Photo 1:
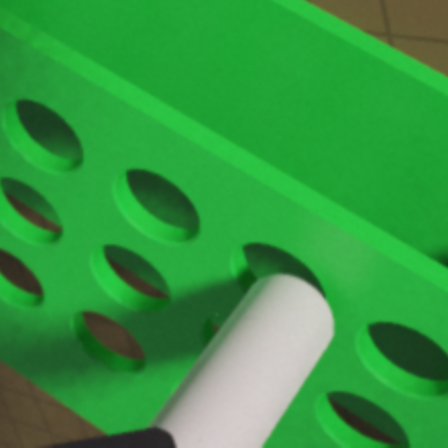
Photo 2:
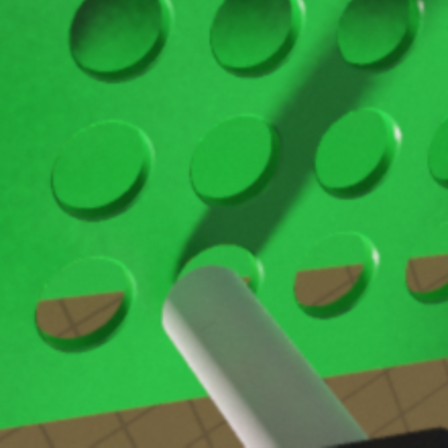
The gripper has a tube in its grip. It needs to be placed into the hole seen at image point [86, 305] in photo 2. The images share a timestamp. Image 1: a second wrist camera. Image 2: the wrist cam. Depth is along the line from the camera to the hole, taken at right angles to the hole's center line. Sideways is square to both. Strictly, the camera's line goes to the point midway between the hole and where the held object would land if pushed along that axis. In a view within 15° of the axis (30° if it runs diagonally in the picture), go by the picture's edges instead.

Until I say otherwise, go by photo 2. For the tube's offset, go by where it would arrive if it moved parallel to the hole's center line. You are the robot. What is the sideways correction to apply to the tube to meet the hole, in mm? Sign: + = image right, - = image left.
-10.2 mm
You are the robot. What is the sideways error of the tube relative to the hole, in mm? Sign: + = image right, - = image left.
+10.2 mm
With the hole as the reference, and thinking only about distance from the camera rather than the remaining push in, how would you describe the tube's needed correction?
Closer to the camera
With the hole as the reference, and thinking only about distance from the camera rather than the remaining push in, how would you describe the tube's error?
Further from the camera than the target
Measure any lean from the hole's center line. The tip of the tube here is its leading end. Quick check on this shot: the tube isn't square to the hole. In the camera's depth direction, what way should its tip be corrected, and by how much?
Away from the camera, 6.6°
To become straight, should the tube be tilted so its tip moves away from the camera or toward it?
It should be tilted so its tip moves away from the camera.
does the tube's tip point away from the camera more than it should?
no
